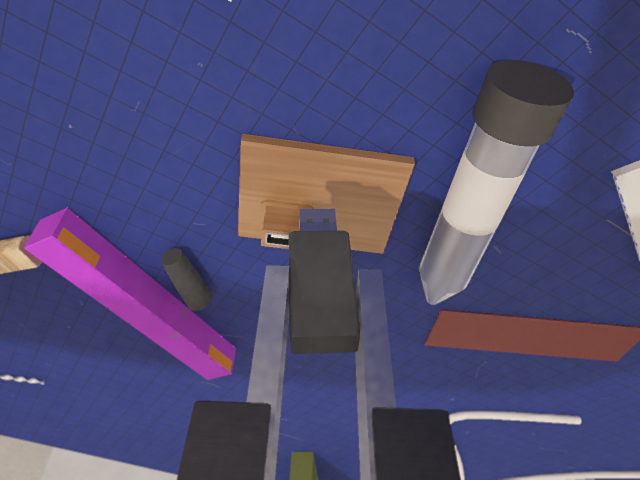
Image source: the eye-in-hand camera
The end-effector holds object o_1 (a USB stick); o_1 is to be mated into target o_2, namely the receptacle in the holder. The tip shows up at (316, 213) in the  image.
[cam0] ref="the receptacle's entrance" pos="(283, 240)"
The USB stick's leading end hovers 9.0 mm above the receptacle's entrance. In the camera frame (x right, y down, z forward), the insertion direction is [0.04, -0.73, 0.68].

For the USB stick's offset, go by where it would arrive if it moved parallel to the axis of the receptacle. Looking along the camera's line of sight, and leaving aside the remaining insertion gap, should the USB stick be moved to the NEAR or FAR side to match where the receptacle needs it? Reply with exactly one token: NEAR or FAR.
FAR
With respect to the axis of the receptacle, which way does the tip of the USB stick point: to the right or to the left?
Left
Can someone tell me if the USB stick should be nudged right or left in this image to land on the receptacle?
It should be nudged left.
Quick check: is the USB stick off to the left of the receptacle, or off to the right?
It's off to the right.
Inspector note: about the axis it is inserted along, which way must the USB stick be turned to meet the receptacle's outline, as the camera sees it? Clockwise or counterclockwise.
clockwise
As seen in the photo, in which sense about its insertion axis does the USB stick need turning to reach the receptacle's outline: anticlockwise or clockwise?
clockwise
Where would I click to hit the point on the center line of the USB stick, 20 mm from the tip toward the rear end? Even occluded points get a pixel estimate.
(319, 259)
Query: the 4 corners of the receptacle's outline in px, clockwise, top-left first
(267, 233), (300, 237), (299, 246), (266, 242)
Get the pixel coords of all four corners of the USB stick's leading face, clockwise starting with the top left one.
(298, 208), (335, 208), (334, 217), (298, 218)
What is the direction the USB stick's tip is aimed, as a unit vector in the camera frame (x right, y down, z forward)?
[-0.05, -0.74, 0.67]
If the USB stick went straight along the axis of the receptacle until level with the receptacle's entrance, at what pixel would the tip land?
(317, 195)
